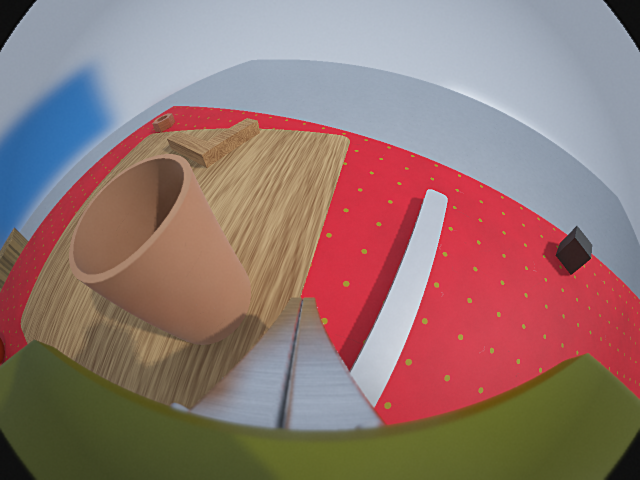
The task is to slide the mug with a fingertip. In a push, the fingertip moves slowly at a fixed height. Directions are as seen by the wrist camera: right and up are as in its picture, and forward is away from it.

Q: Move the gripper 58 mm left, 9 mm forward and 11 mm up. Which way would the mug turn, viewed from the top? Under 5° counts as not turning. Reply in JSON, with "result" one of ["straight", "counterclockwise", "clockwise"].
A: {"result": "straight"}

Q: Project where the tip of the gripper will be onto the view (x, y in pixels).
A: (205, 279)

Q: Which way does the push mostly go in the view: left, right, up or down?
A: left
